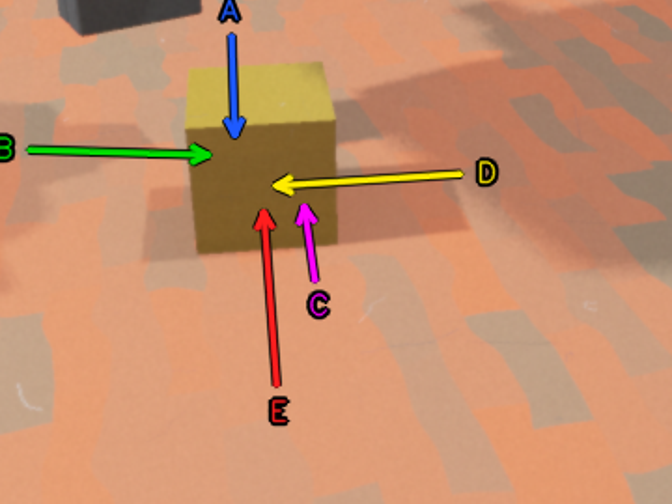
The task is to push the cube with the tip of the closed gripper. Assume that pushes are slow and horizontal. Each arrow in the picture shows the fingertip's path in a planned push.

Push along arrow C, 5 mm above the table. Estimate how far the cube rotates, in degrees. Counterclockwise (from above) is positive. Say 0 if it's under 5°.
24
